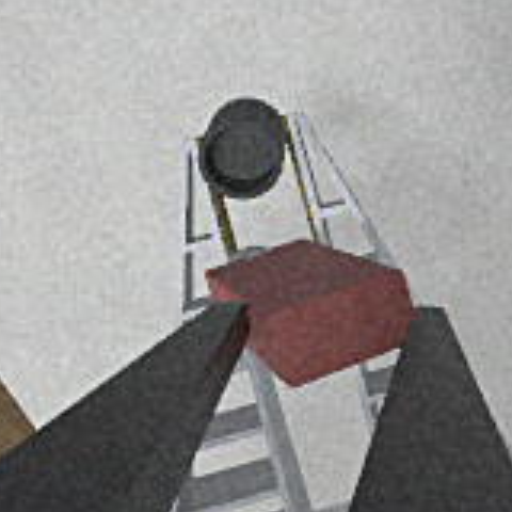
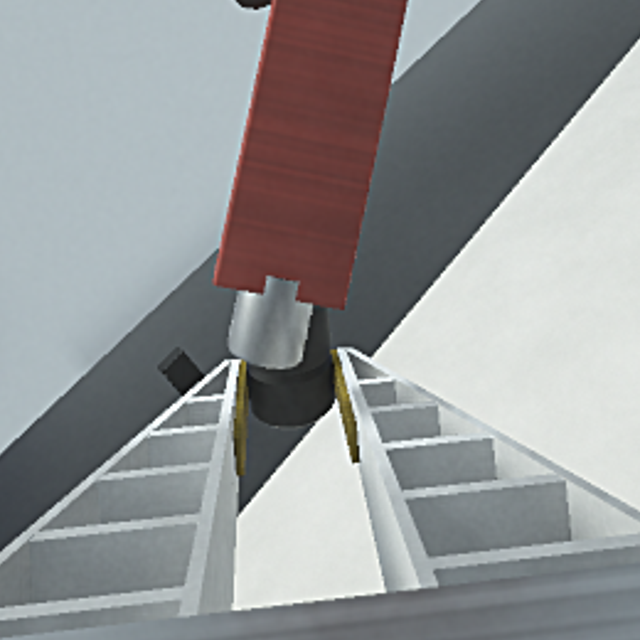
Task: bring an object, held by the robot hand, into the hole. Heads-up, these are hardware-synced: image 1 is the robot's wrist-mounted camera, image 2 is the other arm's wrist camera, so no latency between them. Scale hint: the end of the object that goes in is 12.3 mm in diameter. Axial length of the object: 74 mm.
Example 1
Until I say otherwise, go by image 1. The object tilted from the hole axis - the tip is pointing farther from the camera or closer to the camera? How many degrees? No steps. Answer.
16° farther
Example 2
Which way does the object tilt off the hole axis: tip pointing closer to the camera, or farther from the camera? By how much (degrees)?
16° farther
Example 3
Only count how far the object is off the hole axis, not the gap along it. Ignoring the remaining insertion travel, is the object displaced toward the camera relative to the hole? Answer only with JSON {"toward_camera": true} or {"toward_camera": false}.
{"toward_camera": false}
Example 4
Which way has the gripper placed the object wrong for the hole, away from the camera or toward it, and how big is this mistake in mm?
Away from the camera, 22.7 mm.
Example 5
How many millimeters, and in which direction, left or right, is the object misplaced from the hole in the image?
7.8 mm, right
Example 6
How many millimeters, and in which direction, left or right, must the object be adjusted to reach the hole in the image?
7.8 mm, left
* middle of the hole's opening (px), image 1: (240, 159)
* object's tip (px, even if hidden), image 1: (253, 274)
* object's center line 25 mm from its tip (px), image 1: (278, 288)
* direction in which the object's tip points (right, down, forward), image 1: [-0.39, -0.02, 0.92]
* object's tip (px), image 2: (263, 352)
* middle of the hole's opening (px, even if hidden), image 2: (283, 295)
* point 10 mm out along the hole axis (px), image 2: (279, 246)
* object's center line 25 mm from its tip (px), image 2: (295, 199)
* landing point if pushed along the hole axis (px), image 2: (265, 364)
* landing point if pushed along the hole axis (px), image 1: (254, 271)
